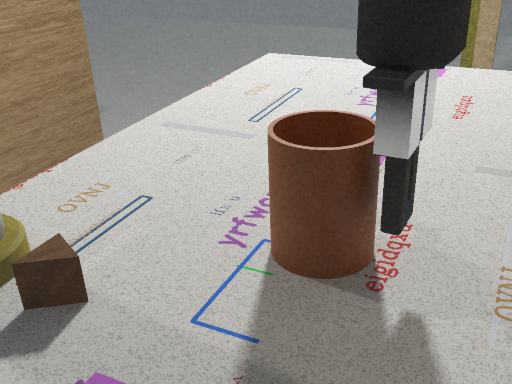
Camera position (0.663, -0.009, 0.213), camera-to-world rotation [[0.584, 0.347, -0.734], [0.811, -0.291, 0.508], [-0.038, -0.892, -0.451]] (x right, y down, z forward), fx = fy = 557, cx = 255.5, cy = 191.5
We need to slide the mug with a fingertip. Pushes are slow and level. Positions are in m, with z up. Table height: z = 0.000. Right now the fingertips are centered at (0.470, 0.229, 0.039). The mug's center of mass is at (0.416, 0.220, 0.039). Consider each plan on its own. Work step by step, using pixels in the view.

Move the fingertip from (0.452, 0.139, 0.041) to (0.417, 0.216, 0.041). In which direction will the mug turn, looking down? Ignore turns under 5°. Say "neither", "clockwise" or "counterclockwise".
Center of mass: (326, 195)
Path: (261, 259) to (322, 195)
Looking along the push, its line passes 0.001 m left of the center of mass.
That leaves almost no lever to turn it.
Answer: neither

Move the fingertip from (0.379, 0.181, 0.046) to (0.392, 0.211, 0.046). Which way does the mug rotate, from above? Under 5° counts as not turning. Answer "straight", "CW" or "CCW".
Center of mass: (326, 195)
Path: (246, 184) to (293, 178)
Looking along the push, its line passes 0.018 m left of the center of mass.
Pushing on the left turns it clockwise.
Answer: CW

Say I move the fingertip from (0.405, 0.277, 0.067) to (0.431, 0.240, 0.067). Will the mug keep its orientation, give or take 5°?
Center of mass: (326, 195)
Path: (376, 132) to (366, 156)
Looking along the push, its line passes 0.025 m left of the center of mass.
Pushing on the left turns it clockwise.
Answer: No
